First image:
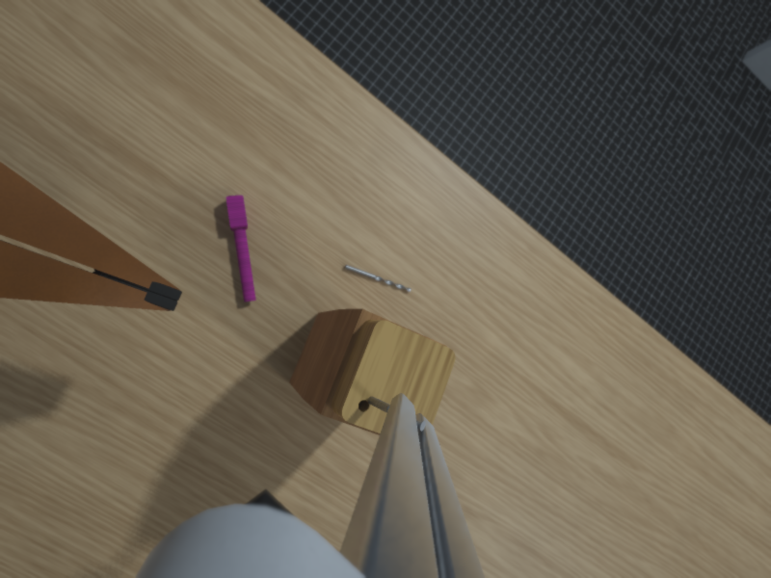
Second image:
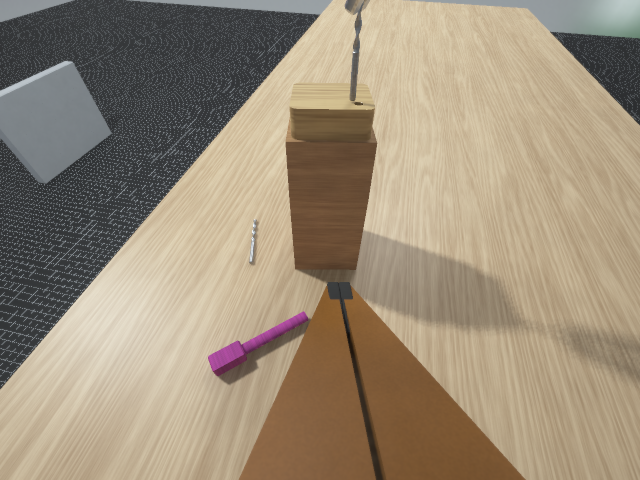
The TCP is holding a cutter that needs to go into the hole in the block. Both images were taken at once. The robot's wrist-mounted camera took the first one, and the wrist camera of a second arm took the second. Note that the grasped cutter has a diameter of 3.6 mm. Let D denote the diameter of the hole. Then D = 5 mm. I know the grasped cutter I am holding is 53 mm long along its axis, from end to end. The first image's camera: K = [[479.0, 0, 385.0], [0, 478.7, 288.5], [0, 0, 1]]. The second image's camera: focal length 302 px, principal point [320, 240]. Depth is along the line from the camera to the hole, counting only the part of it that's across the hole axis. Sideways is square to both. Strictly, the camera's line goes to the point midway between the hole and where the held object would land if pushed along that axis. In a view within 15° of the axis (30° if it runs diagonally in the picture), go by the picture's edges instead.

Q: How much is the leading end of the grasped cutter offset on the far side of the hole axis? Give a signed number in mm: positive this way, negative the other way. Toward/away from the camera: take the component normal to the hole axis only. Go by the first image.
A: 1
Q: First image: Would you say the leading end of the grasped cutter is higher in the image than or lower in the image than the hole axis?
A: higher
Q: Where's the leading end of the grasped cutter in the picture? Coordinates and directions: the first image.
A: [371, 400]
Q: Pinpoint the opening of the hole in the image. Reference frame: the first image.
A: [363, 405]
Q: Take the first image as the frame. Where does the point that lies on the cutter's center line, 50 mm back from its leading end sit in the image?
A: [418, 423]
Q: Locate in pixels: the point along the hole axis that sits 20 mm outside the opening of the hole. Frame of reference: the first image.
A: [379, 415]
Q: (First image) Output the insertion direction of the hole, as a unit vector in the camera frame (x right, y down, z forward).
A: [-0.36, 0.04, 0.93]
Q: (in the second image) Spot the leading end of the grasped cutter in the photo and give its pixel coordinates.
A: [352, 100]
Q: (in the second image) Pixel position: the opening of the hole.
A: [358, 103]
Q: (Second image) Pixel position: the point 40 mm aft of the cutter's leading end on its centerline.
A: [359, 12]
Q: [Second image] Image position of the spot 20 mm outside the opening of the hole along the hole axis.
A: [362, 63]
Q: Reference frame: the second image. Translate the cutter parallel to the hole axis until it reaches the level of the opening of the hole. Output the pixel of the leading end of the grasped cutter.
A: [352, 102]
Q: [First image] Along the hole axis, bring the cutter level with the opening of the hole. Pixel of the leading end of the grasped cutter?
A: [370, 399]
